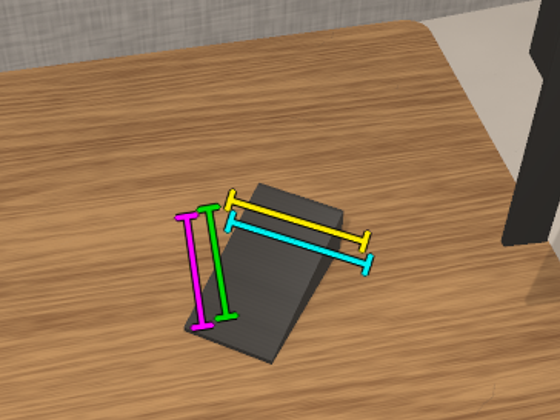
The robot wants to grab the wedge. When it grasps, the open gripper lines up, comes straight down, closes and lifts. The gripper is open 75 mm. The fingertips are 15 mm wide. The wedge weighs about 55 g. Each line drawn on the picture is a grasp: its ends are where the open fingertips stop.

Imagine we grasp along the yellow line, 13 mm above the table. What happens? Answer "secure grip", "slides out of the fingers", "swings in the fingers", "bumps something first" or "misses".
secure grip
